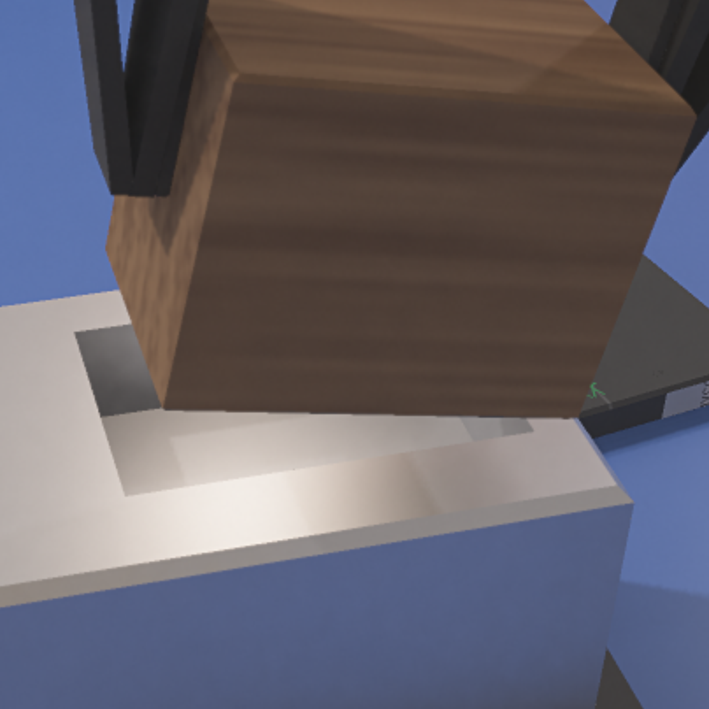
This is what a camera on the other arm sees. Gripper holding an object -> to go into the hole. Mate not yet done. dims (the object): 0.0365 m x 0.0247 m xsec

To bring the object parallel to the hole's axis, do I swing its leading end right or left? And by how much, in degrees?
11.4 deg right
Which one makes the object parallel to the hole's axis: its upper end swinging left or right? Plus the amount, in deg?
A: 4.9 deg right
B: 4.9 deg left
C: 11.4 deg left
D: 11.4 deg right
C
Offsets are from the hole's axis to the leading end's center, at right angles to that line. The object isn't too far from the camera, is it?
No, it isn't.
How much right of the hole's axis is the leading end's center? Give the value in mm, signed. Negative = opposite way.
3.4
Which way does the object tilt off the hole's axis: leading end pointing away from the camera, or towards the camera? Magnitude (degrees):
3.6 deg towards
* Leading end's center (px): (332, 335)
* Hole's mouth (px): (293, 379)
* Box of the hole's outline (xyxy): [73, 279, 534, 496]
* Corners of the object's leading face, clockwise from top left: (110, 257), (471, 273), (568, 419), (166, 410)
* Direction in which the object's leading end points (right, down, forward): [-0.17, 0.79, 0.59]
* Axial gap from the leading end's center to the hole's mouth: 12.2 mm
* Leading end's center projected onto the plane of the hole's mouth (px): (327, 445)
